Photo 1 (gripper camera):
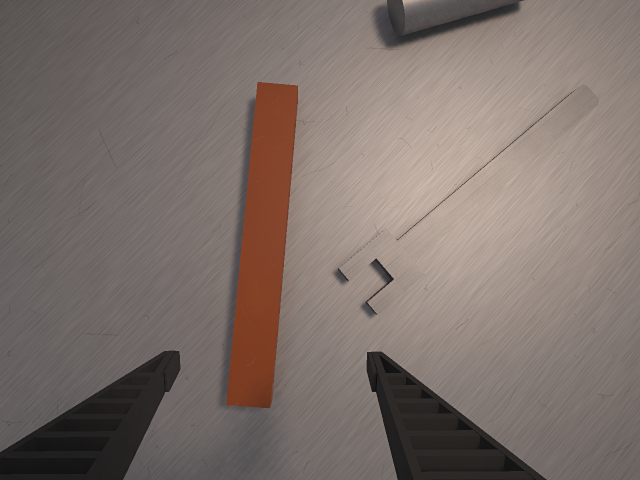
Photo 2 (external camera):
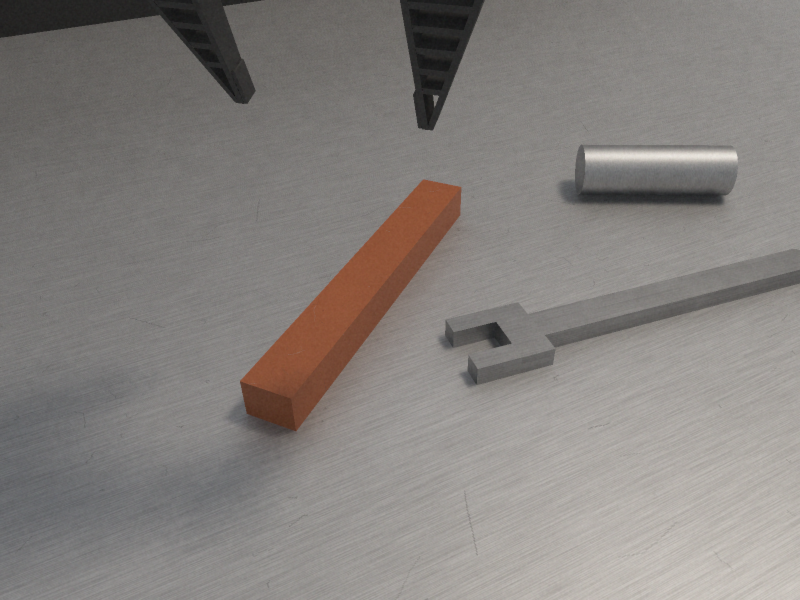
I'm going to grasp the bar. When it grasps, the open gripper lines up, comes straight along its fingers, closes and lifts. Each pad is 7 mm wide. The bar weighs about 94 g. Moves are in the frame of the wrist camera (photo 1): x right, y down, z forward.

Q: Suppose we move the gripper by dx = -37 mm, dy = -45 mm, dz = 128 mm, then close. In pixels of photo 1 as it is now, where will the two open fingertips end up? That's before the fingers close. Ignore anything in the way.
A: [183, 237] and [289, 239]

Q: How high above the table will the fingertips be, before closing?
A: 7 mm

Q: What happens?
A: It's held firmly, and lifts cleanly.
